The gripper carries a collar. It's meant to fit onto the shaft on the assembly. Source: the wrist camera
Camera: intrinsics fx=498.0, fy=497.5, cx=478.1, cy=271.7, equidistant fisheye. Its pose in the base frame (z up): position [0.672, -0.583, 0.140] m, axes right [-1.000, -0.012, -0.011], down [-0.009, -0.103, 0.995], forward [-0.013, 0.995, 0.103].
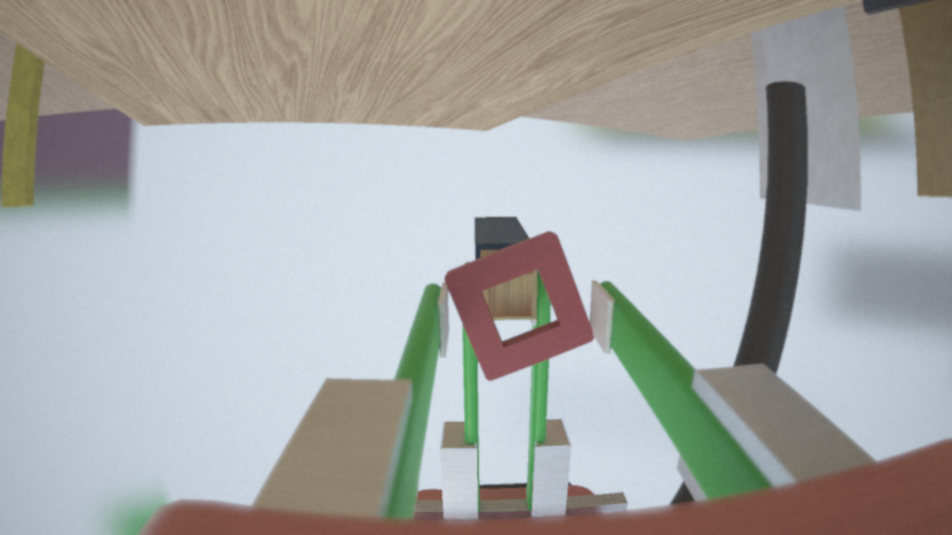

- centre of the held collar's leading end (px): (519, 303)
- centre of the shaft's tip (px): (510, 296)
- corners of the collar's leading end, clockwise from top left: (444, 272), (552, 229), (590, 333), (486, 374)
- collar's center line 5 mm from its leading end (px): (520, 306)
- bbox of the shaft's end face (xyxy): [487, 274, 532, 317]
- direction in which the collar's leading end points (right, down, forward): [0.00, -0.14, 0.99]
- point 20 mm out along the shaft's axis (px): (514, 313)
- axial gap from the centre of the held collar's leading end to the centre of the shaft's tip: 9 mm
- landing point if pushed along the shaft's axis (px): (517, 296)
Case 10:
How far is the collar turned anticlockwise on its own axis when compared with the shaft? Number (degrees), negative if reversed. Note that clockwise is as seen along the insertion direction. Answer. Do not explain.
21
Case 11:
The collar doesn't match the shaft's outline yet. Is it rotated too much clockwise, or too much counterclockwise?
It's rotated too much counterclockwise.
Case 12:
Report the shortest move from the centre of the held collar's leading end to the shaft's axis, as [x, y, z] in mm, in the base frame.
[2.6, 0.0, -0.1]
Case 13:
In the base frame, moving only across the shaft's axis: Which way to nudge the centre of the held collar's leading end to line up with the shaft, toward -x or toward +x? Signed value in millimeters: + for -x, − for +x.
-3
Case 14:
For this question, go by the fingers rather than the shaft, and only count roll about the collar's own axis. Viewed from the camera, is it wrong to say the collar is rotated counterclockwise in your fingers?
No
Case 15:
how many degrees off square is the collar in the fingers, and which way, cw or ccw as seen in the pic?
21° ccw
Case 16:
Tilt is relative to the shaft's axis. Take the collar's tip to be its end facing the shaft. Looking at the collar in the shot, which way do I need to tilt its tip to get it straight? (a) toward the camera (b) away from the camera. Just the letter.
a
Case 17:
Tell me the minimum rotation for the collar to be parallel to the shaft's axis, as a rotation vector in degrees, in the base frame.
[-6, 0, -1]
